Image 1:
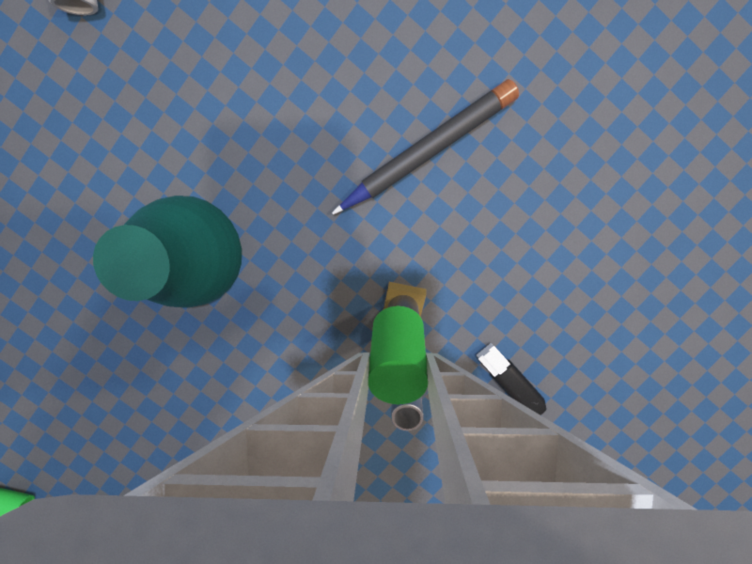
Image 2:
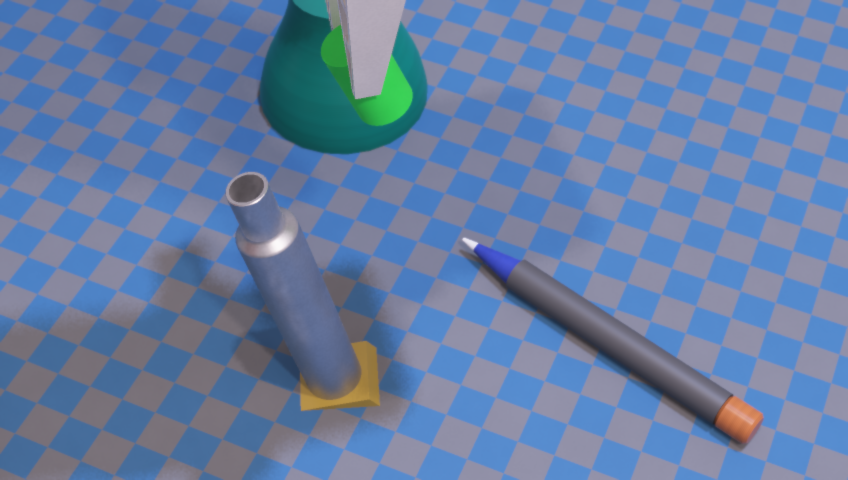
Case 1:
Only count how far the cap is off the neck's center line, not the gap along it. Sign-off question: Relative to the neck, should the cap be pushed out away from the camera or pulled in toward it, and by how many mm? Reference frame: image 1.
Out away from the camera, 43.0 mm

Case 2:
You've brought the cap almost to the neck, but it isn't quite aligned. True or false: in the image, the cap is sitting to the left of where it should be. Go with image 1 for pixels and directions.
True

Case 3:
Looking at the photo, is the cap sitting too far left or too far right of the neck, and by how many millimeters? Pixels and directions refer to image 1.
Too far left, 2.2 mm

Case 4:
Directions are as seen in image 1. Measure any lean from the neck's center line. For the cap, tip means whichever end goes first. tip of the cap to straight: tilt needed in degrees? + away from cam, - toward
+10°

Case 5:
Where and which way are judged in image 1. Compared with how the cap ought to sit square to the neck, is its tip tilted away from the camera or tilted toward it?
Toward it
